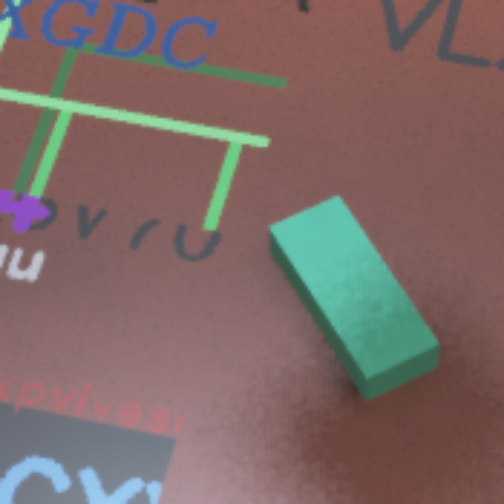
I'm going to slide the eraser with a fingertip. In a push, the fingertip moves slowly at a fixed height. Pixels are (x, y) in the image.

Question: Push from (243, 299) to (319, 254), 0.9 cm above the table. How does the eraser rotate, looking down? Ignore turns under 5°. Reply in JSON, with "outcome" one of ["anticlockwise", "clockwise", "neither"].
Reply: {"outcome": "clockwise"}
